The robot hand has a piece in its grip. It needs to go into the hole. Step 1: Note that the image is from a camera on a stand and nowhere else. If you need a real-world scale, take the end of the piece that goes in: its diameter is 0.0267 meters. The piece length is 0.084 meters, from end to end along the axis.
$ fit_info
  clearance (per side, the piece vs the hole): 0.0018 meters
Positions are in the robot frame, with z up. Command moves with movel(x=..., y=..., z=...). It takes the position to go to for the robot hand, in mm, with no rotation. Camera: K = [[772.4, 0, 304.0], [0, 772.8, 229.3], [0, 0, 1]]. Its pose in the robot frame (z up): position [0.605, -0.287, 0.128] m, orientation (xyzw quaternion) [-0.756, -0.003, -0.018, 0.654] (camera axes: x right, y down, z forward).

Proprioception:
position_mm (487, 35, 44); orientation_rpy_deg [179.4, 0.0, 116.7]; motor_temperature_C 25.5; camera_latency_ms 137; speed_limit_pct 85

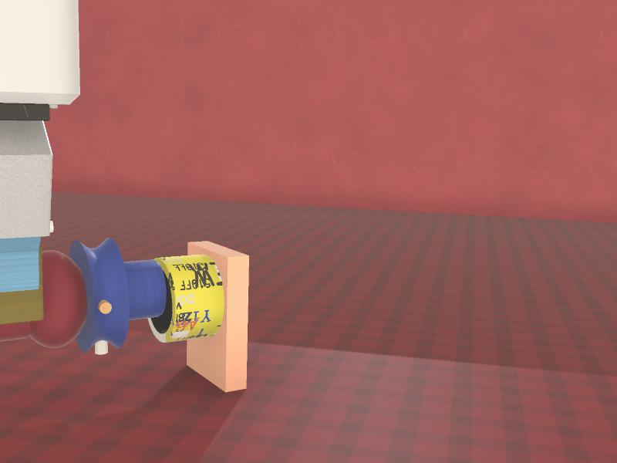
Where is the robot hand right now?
(487, 35, 44)
